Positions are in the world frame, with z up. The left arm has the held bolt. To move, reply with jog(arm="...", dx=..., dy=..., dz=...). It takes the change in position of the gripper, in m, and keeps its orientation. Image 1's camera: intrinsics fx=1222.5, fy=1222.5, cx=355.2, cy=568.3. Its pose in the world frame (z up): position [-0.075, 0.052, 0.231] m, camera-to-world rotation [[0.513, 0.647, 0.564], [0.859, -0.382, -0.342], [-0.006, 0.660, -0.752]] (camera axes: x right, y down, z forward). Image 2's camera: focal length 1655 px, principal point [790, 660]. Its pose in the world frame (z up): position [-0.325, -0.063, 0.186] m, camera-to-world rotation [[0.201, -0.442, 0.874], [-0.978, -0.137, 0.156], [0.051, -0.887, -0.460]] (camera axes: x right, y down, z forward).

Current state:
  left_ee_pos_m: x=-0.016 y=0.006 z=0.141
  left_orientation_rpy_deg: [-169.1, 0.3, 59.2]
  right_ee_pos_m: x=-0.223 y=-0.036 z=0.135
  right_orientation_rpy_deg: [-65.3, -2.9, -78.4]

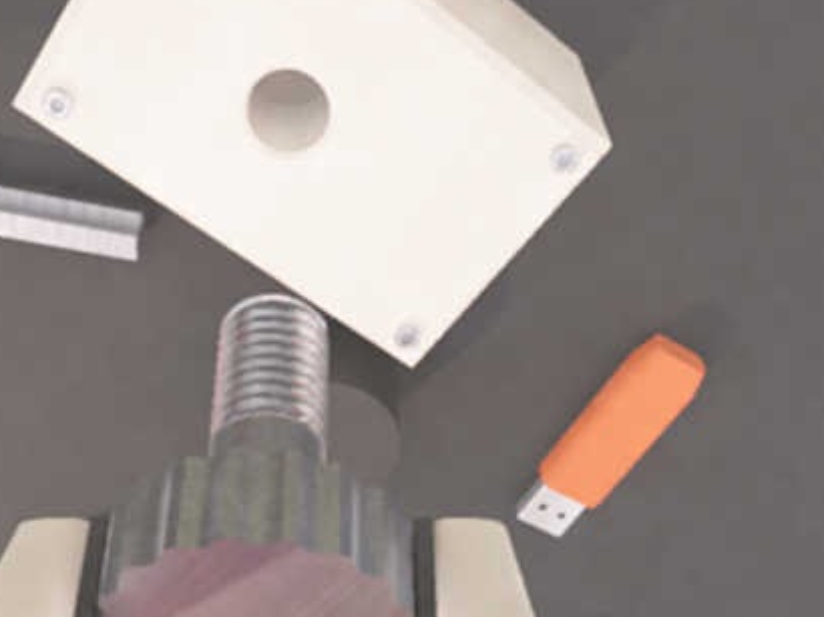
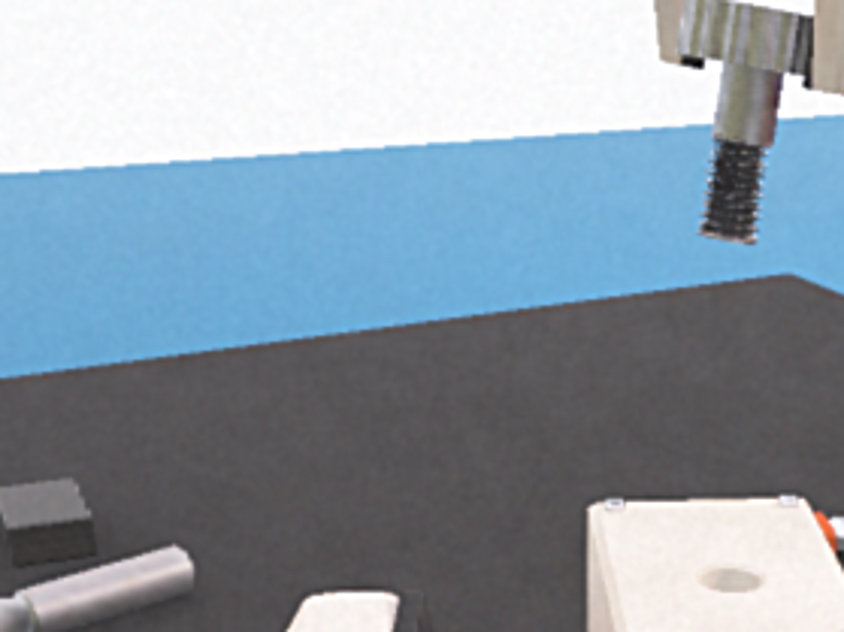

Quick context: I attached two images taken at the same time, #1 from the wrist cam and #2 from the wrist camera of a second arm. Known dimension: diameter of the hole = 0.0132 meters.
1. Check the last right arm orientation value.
[-65.3, -2.9, -78.4]
